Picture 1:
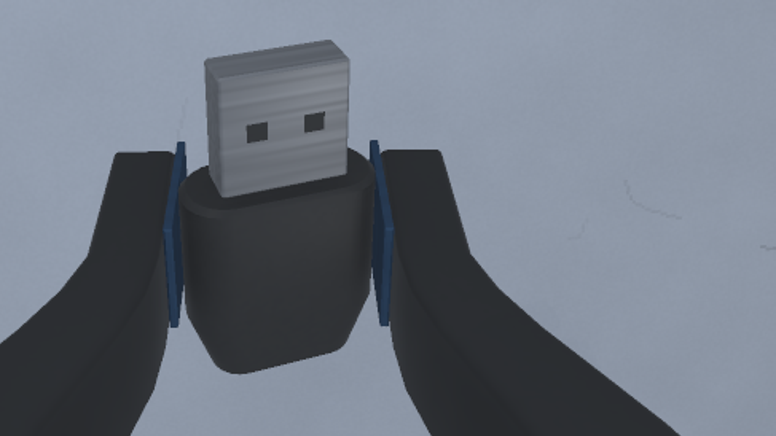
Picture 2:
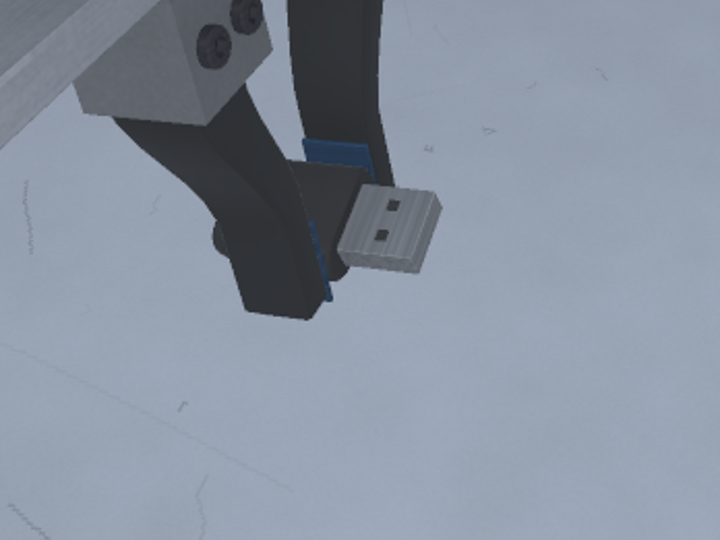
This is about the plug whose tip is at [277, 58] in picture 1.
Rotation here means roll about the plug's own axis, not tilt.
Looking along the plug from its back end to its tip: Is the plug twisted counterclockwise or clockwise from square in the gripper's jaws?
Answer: Clockwise

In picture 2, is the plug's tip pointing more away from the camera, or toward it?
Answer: Toward
